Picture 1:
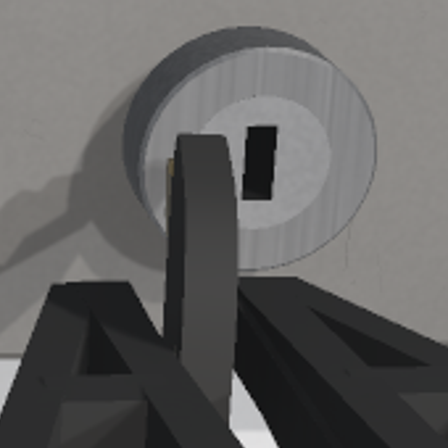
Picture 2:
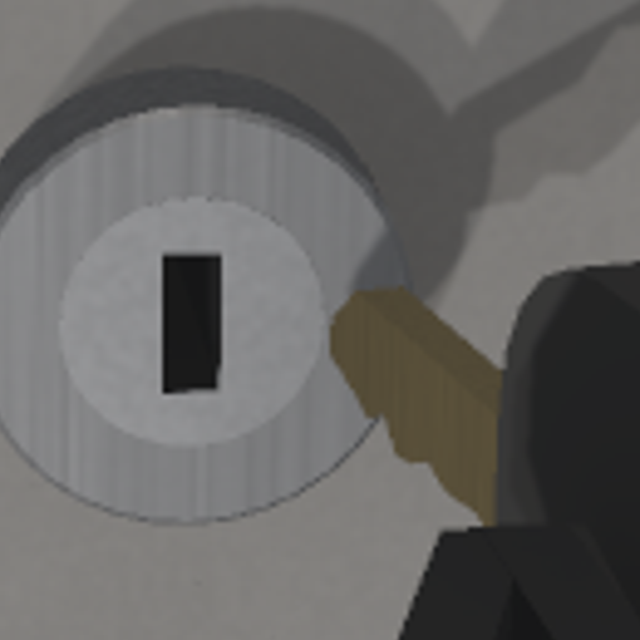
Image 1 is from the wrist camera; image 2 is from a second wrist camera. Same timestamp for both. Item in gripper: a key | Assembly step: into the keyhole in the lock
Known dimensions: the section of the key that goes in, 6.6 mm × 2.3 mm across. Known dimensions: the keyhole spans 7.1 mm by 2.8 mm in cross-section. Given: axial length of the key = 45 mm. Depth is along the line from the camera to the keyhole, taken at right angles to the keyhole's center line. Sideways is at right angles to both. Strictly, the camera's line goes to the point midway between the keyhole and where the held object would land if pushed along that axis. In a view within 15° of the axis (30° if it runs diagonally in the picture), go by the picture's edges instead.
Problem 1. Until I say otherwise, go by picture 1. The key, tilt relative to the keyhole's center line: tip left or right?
right

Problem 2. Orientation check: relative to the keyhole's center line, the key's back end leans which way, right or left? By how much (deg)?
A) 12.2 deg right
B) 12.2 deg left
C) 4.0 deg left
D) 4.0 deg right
B
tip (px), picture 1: (179, 169)
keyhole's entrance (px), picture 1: (259, 163)
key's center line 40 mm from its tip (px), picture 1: (199, 374)
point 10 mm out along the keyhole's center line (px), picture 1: (294, 204)
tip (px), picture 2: (353, 333)
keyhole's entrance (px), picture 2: (191, 322)
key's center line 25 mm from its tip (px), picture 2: (582, 544)
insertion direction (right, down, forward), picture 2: [-0.01, -0.32, 0.95]
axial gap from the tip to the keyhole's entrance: 2 mm
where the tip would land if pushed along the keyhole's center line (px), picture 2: (348, 322)
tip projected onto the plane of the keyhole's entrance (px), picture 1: (175, 163)
